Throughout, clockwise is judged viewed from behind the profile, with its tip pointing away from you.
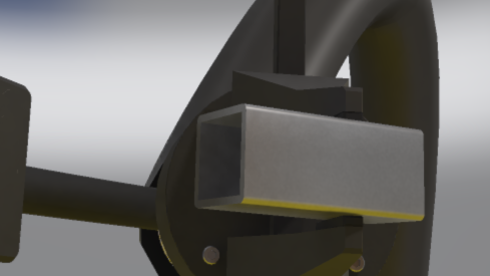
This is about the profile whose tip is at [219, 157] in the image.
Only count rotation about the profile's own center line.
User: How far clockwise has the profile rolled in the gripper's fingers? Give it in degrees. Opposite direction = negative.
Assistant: 0
